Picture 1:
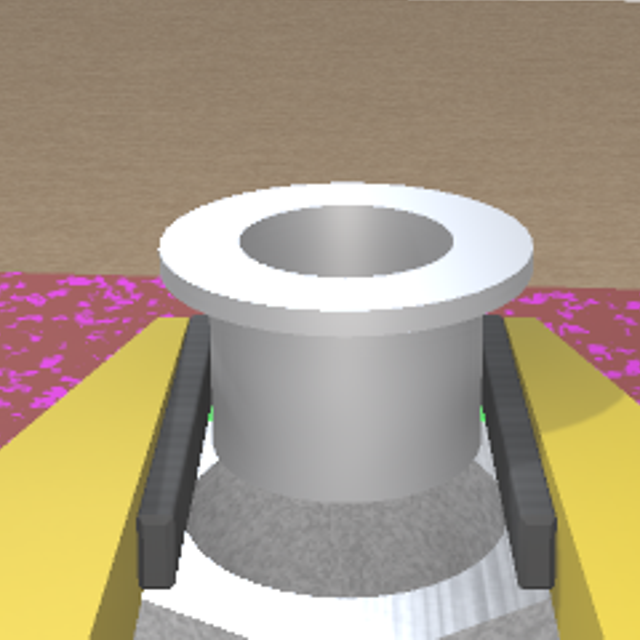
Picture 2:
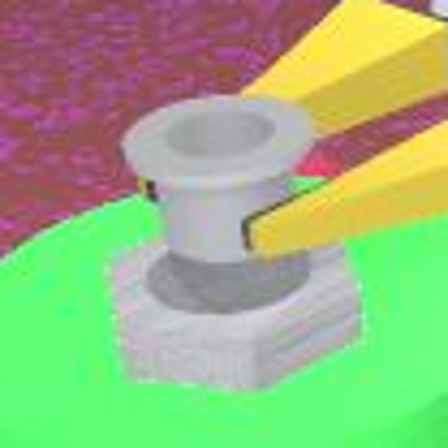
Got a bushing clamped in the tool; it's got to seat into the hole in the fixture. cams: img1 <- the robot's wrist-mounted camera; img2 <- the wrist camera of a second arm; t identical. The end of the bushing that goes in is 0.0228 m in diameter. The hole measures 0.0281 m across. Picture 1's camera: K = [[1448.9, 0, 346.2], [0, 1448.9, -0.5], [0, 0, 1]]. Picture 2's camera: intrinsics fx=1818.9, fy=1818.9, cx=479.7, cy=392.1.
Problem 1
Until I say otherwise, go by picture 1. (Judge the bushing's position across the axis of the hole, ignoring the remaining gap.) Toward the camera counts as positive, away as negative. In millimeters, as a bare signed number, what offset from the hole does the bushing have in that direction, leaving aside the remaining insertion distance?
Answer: 1.8
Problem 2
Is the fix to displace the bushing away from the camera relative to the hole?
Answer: Yes
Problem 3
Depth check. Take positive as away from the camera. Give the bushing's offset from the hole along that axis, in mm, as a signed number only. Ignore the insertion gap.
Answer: -1.8
